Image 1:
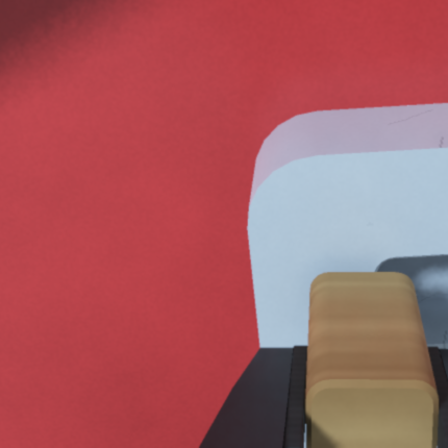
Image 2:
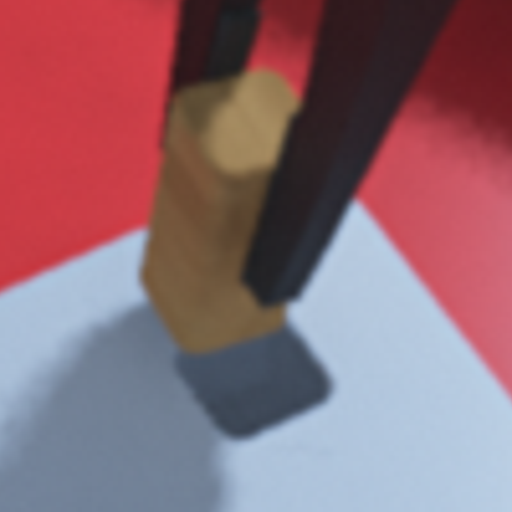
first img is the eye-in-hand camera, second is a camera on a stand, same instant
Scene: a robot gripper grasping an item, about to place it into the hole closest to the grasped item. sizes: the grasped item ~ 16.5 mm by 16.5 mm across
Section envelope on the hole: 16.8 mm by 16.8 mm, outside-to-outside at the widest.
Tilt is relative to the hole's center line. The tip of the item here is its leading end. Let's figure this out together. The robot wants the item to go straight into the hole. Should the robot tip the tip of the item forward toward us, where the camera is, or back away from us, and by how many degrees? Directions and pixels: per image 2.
Back away from us, 4 degrees.
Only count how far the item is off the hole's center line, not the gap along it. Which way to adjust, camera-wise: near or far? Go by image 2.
Near.
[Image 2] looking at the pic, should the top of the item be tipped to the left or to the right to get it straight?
left
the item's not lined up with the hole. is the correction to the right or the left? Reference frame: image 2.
to the right
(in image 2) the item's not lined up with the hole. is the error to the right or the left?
to the left
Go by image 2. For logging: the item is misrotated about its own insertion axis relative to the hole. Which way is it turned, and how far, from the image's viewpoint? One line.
clockwise 4 degrees
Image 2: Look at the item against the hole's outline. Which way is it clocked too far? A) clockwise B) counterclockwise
A
